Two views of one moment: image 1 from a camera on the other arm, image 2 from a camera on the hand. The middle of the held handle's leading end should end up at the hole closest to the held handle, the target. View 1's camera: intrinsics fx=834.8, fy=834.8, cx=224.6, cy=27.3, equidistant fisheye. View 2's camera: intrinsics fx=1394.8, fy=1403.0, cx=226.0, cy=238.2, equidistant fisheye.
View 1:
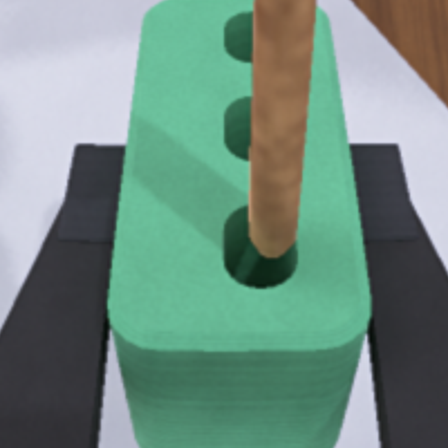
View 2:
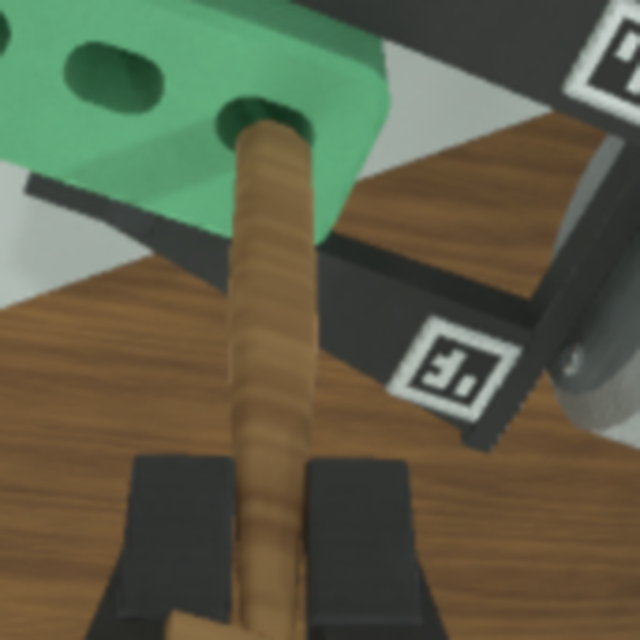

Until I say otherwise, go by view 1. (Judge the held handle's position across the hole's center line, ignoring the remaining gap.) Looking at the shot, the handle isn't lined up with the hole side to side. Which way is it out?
Right

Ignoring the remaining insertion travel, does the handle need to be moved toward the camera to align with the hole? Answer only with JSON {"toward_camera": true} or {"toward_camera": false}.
{"toward_camera": false}

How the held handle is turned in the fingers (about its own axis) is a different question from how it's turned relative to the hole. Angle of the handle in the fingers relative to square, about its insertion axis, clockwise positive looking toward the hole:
+21°

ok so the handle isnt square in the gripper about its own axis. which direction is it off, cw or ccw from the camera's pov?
cw

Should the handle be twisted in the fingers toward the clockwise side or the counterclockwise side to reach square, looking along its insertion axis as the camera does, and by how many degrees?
the counterclockwise side, 21 degrees
